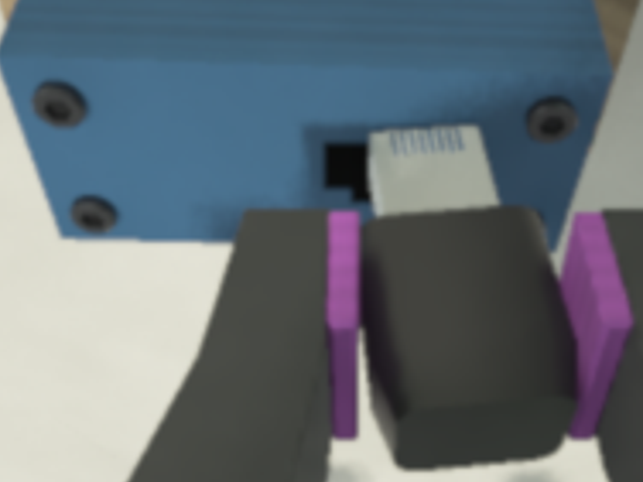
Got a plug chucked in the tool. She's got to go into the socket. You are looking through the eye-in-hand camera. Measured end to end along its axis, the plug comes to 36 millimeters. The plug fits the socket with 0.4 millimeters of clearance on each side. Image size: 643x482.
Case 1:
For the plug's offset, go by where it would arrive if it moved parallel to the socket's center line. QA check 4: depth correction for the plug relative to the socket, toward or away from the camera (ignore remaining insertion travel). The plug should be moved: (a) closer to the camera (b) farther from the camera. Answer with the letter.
b

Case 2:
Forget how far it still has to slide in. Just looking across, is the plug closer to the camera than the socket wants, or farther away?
closer
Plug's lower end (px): x=421, y=151
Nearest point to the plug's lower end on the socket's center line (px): x=376, y=177
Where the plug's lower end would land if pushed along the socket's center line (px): x=421, y=140
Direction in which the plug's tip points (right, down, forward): [-0.11, -0.81, 0.58]
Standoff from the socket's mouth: 2 mm

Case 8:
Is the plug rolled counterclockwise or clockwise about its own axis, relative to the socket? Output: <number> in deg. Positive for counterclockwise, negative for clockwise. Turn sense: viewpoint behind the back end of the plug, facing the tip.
2
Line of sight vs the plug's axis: 43°
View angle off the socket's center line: 43°
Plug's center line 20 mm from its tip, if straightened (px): x=429, y=291
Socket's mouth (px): x=376, y=167

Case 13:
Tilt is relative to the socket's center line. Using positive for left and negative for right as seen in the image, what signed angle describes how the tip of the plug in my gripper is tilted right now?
6°

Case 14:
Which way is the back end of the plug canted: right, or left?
It's canted right.
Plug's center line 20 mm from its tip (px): x=451, y=291
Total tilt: 6°
